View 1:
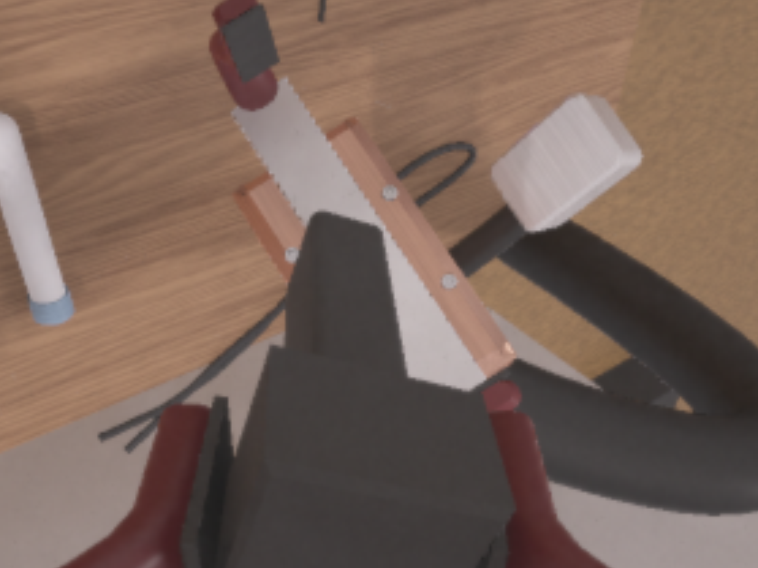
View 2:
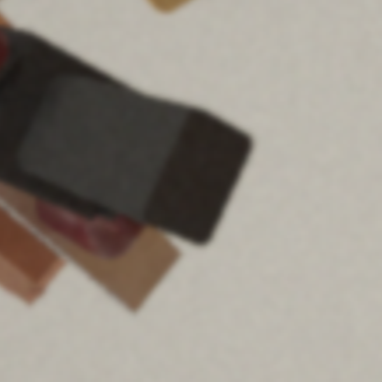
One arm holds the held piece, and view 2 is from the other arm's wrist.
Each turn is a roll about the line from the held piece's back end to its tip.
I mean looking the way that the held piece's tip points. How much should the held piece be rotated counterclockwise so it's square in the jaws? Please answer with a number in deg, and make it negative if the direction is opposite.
+17.2
